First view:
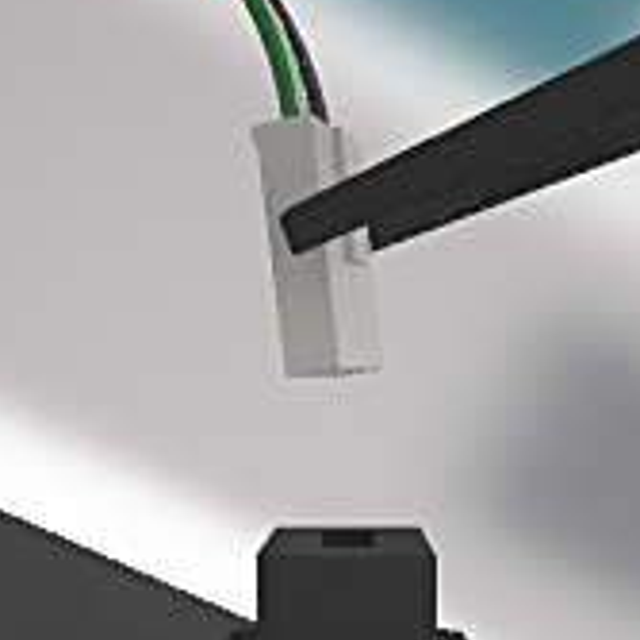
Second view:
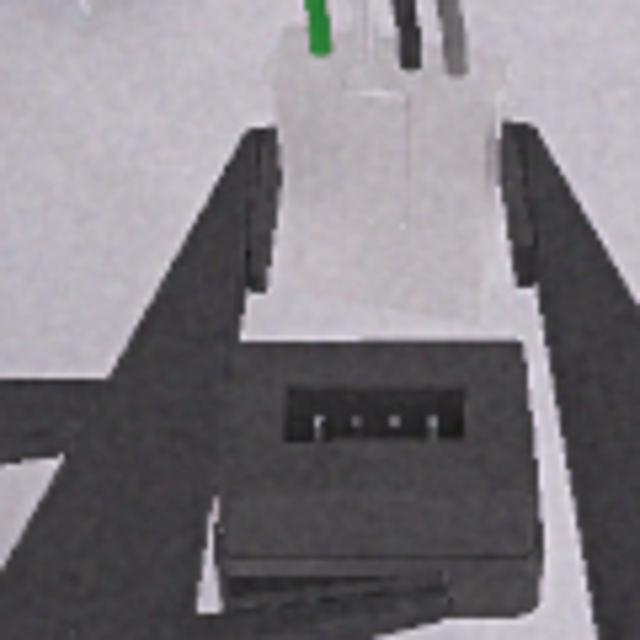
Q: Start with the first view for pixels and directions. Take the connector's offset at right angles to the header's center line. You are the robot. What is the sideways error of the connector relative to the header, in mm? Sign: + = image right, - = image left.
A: -1 mm
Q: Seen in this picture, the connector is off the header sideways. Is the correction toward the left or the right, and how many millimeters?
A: Toward the right, 1 mm
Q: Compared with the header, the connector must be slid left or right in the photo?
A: Right
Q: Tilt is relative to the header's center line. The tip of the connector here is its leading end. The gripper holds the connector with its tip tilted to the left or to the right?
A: The tip is tilted to the right.
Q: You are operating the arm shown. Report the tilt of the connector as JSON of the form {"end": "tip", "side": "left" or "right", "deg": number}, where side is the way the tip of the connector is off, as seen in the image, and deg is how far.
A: {"end": "tip", "side": "right", "deg": 7}
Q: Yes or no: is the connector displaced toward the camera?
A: No
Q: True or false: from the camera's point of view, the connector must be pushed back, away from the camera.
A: False
